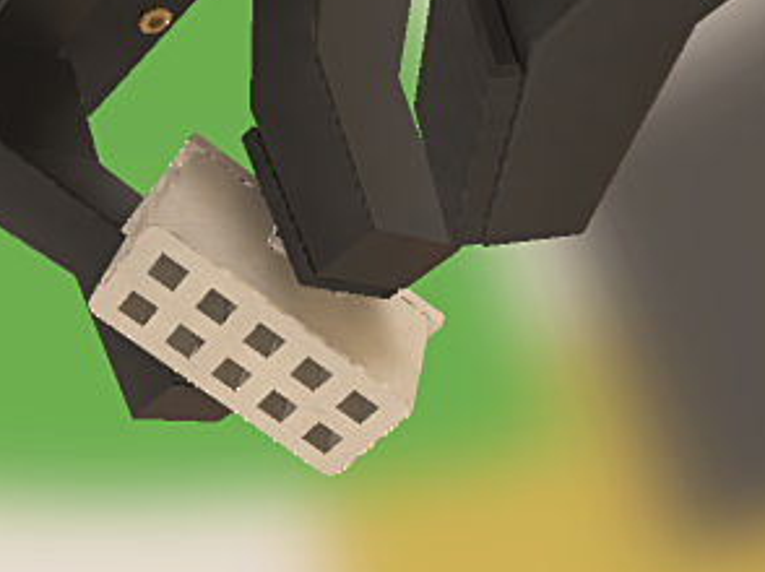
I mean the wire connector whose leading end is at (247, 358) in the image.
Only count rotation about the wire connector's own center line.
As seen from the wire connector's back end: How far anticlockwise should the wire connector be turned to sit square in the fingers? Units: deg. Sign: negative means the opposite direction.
+7.5

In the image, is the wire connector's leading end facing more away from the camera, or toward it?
Toward

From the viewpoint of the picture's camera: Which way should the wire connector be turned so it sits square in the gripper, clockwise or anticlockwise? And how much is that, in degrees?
Clockwise, 7.5°

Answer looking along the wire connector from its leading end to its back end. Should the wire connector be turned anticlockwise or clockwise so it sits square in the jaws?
Clockwise
